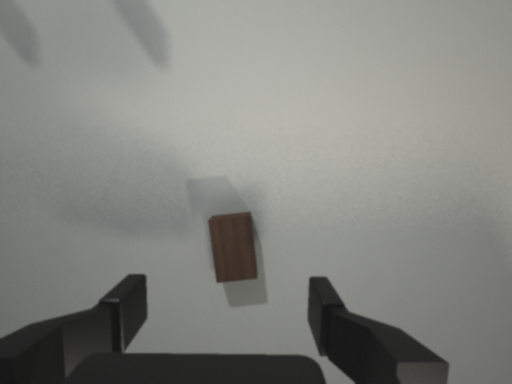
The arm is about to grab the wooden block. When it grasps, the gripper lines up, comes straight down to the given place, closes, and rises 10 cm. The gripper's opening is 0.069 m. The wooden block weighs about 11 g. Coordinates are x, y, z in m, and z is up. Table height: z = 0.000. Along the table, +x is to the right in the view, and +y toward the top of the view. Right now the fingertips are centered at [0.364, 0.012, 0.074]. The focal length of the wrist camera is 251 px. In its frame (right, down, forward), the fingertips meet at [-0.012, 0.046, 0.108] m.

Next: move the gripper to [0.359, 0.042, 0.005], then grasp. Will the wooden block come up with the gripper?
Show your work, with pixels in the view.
Open fingertips: [179, 202] and [279, 204]
Their height above the table: 0.005 m
Way in: clear.
The fingers overlap it by 0.011 m from their tips.
They meet a corner or a slope.
That's too steep for friction to hold.
Answer: No.
